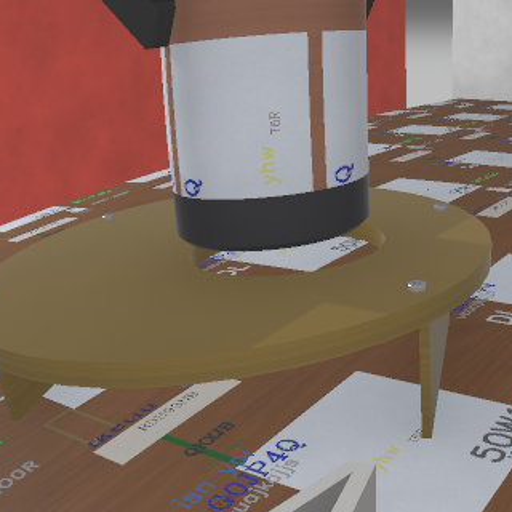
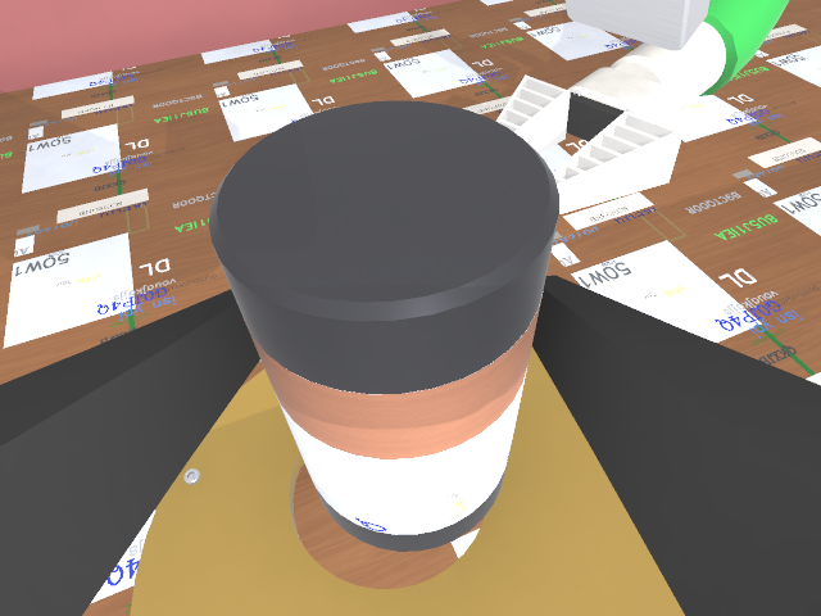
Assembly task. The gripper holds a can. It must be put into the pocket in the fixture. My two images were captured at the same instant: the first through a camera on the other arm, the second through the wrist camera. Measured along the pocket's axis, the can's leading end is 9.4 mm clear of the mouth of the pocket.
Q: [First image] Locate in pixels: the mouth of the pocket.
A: (286,243)
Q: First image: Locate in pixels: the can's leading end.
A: (273,223)
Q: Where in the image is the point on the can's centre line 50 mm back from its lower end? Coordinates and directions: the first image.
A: (264,72)
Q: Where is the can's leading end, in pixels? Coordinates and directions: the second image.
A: (408,453)
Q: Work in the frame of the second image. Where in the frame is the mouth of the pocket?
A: (388,480)
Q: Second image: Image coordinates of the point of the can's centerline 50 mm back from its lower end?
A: (400,366)
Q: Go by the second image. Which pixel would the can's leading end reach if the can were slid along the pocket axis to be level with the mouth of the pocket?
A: (409,465)
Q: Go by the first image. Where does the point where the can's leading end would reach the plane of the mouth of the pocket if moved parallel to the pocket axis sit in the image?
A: (275,250)
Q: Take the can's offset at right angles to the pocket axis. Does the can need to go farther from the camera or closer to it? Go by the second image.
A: Closer to the camera, by 4 mm.
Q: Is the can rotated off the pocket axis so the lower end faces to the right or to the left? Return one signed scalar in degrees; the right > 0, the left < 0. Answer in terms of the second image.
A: 0
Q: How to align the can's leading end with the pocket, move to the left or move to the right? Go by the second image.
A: Left
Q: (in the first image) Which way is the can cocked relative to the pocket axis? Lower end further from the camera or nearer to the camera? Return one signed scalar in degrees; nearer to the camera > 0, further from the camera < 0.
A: 0
